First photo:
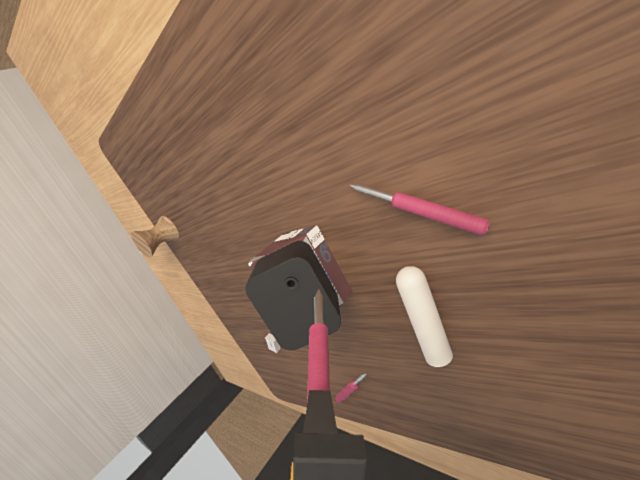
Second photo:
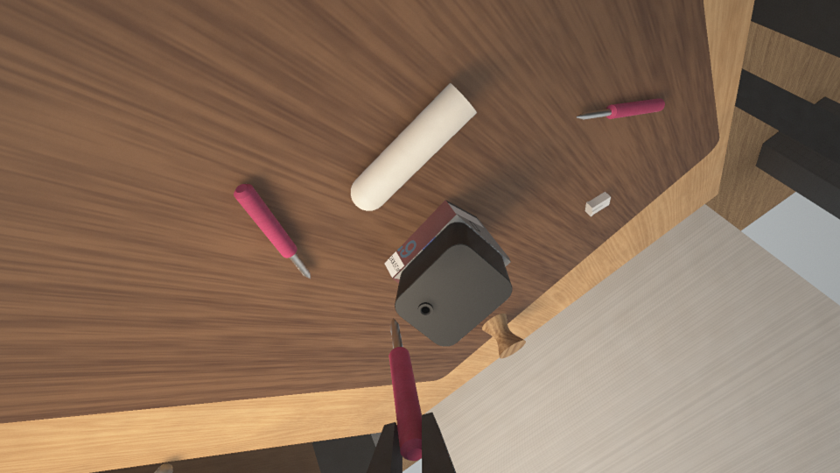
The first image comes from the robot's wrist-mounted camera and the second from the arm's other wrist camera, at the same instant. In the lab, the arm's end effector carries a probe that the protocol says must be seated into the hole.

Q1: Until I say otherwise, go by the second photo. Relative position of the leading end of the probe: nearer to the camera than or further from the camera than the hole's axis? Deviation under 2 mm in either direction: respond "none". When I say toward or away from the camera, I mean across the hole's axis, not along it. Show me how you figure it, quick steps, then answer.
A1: The second photo: tip at [393, 318], hole at [425, 310]
The first photo: tip at [318, 289], hole at [291, 284]
Let g be the gap along the axis, d the offset away from the second photo's camera, and s the offset to the right in the second photo
s ≈ -17.8 mm
In the second photo it looks 5.3 mm out along the axis: 0.55 g + 0.84 d + 0.06 s = 5.3
In the first photo it looks 16.6 mm across the axis (right is positive): -0.95 d - 0.3 s = 16.6
Solving: g = 29.7 mm, d = -11.9 mm
Answer: nearer
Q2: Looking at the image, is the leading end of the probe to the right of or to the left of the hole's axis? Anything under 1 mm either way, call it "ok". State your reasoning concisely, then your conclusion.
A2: Tip at [393, 318], hole at [425, 310]
Gap along the axis ≈ 29.5 mm
Pushed straight in, it lands at [398, 290]
Its miss has a component of 29.1 px to the left
Scale that way ≈ 1.64 px/mm
Offset = 29.1 / 1.64 = 17.7 mm
Answer: left
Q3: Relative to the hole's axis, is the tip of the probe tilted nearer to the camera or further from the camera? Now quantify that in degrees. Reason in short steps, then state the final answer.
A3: Tip at [393, 318]
50 mm back along its center line: [403, 379]
If it were straight, that would be at [380, 386]
The difference has a component of 8.1 px nearer to the camera
At about 1.86 px/mm, that's 8.1 / 1.86 = 4.4 mm
Its rear end leans asin(4.4 / 50) = 5° that way, so its tip points further from the camera
Answer: further, 5°
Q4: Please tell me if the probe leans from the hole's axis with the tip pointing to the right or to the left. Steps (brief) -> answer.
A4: Tip at [393, 318]
50 mm back along its center line: [403, 379]
If it were straight, that would be at [380, 386]
The difference has a component of 21.8 px to the right
At about 2.39 px/mm, that's 21.8 / 2.39 = 9.1 mm
Its rear end leans asin(9.1 / 50) = 10° that way, so its tip points to the left
Answer: left
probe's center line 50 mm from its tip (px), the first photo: [318, 356]
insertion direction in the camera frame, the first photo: [-0.01, -0.31, 0.95]
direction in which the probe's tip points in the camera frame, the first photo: [0.00, -0.49, 0.87]
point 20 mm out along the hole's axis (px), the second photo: [424, 330]
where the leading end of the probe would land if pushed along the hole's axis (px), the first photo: [318, 270]
